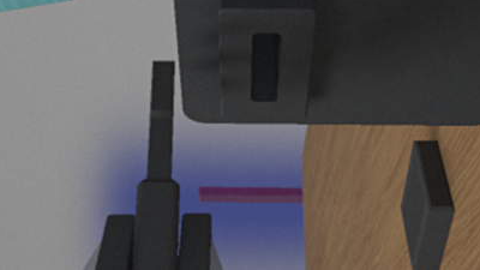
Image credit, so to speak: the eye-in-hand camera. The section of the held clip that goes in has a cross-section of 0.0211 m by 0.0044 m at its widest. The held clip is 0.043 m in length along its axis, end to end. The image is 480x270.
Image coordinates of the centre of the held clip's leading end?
[163, 81]

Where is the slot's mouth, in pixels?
[265, 69]

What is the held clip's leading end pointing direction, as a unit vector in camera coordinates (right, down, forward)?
[-0.02, -0.82, 0.57]

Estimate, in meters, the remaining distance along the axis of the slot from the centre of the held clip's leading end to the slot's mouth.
0.0042 m

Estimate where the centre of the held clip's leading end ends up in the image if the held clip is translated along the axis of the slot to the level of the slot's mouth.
[165, 65]

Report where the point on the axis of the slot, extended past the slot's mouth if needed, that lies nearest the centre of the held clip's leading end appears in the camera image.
[266, 86]

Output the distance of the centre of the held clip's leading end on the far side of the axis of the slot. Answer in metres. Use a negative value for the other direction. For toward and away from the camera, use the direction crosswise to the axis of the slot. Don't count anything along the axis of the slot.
-0.0002

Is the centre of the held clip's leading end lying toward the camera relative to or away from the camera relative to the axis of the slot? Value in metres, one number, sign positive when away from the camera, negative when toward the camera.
-0.0002

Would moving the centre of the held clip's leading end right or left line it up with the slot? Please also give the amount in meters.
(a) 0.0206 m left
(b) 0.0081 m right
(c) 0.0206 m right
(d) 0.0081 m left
c

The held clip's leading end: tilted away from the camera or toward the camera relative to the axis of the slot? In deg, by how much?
Toward, 12°

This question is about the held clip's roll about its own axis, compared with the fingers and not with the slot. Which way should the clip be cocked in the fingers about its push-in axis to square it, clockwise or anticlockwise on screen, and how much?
anticlockwise, 4°

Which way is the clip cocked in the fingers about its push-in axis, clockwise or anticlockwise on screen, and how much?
clockwise, 4°

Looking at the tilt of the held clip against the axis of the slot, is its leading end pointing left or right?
Left

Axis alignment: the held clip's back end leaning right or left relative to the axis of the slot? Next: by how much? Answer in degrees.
Right, 2°

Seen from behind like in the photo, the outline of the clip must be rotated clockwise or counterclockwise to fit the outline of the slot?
counterclockwise
